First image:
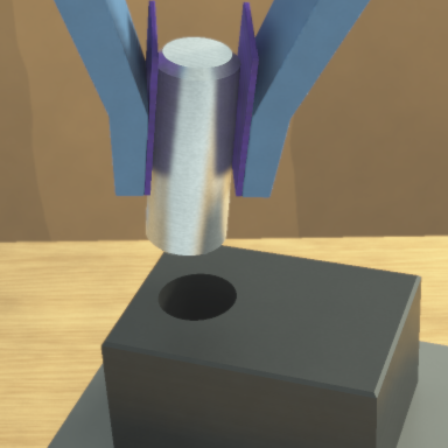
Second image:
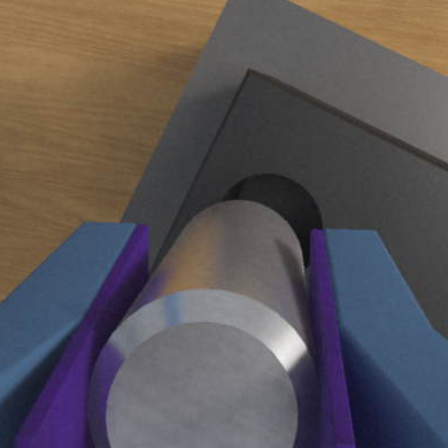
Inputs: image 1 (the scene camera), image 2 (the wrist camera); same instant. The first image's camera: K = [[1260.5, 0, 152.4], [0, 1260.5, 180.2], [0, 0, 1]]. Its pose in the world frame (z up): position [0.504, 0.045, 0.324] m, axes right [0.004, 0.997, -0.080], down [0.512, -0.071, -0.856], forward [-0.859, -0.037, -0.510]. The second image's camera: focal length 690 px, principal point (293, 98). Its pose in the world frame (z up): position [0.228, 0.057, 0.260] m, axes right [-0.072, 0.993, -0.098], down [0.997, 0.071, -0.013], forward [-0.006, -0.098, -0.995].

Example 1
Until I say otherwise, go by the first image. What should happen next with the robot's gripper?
Swing the held cylinder's rear end 7 degrees left, pivoting on its tip. Move the held cylinder 1.8 mm right and 1.8 mm away from the camera. Then push it straight in.
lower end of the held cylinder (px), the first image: (185, 239)
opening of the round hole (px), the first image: (197, 296)
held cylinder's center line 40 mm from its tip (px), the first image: (195, 90)
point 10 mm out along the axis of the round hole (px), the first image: (194, 263)
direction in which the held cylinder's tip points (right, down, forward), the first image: [-0.04, 0.85, 0.53]
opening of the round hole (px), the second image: (267, 228)
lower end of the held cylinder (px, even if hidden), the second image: (238, 261)
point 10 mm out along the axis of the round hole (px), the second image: (259, 239)
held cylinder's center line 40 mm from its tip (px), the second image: (213, 368)
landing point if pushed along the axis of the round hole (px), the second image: (257, 238)
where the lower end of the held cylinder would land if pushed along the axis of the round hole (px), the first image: (190, 301)
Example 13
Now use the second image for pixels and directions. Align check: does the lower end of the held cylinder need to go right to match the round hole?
yes
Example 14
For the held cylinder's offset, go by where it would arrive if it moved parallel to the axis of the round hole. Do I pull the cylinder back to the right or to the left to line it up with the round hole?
right
